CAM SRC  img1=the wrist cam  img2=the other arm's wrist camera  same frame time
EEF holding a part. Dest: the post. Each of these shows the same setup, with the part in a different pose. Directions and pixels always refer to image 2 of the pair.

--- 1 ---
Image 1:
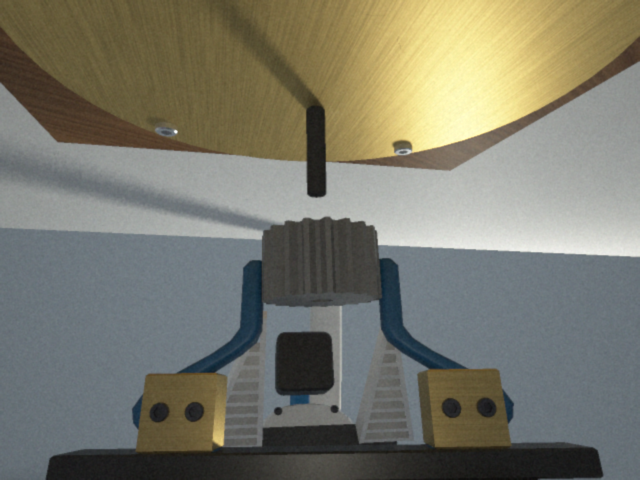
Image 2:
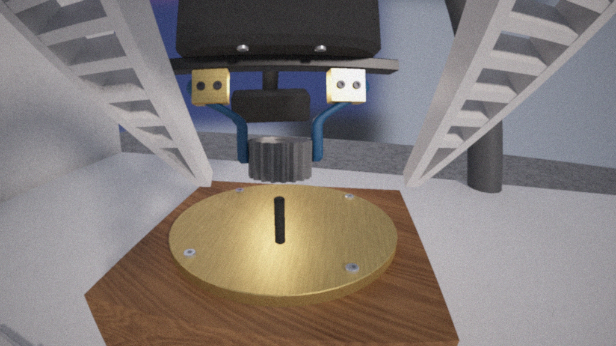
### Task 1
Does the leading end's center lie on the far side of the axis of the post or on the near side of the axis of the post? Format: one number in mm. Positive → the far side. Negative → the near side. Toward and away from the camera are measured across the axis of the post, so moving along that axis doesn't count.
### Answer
1.2
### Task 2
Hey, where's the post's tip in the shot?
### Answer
[279, 197]

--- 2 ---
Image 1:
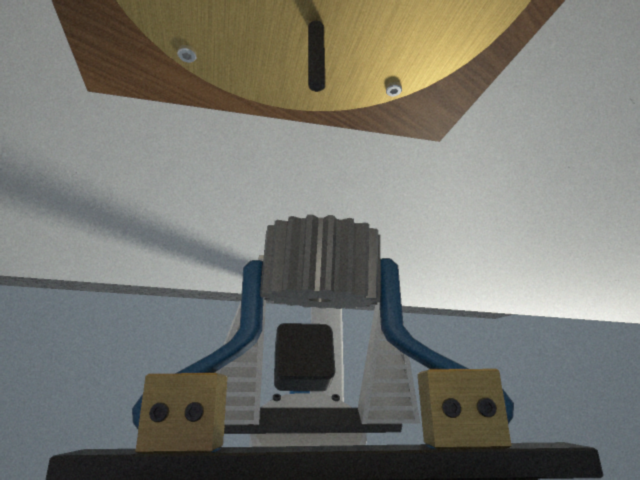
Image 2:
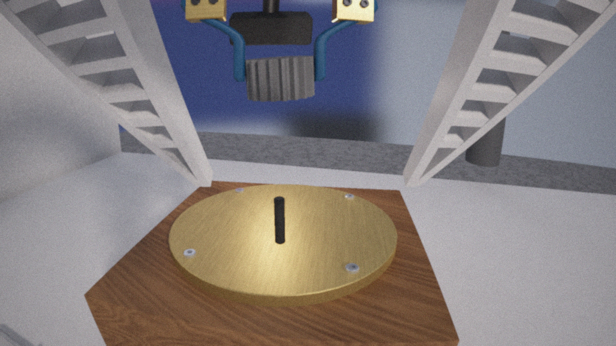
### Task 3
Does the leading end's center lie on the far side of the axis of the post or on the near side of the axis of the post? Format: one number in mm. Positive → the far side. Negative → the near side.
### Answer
0.1
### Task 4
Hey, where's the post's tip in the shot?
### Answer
[279, 197]
